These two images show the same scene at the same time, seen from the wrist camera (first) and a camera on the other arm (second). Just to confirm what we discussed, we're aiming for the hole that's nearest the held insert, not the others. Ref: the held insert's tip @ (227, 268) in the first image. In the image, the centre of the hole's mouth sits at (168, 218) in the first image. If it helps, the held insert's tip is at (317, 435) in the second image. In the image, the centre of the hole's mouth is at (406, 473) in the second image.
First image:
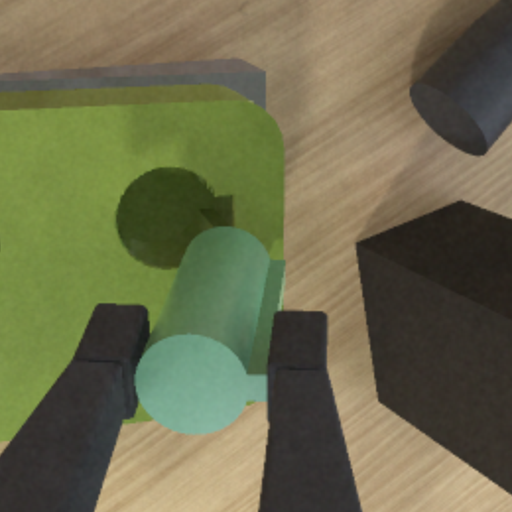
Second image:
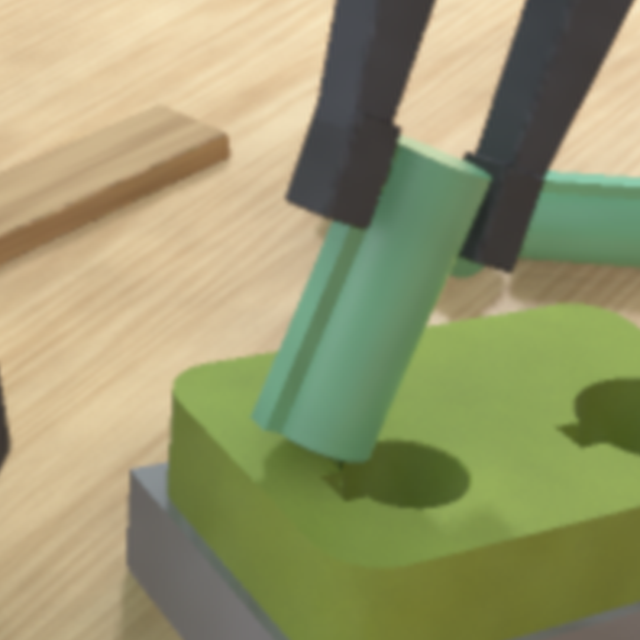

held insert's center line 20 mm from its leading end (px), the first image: (215, 308)
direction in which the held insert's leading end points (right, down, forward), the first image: [0.05, -0.44, 0.90]
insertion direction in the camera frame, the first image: [-0.31, -0.38, 0.87]
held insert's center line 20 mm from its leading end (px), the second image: (364, 325)
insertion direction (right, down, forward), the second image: [-0.14, 0.87, 0.48]
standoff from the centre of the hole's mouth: 3 mm
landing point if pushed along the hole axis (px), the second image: (315, 453)
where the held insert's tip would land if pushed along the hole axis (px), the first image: (222, 263)

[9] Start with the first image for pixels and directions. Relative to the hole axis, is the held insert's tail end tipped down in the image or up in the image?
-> down

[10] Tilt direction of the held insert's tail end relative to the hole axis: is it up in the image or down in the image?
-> down

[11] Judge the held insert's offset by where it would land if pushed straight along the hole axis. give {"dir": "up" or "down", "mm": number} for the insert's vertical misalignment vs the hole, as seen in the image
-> {"dir": "down", "mm": 11}

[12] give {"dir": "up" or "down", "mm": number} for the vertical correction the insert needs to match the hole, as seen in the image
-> {"dir": "up", "mm": 11}

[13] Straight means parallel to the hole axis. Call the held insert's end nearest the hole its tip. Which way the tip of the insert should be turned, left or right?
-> It should be turned to the left.

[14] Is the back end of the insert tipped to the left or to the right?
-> left

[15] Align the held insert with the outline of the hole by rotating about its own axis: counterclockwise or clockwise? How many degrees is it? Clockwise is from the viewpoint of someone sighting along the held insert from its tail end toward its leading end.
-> 0°
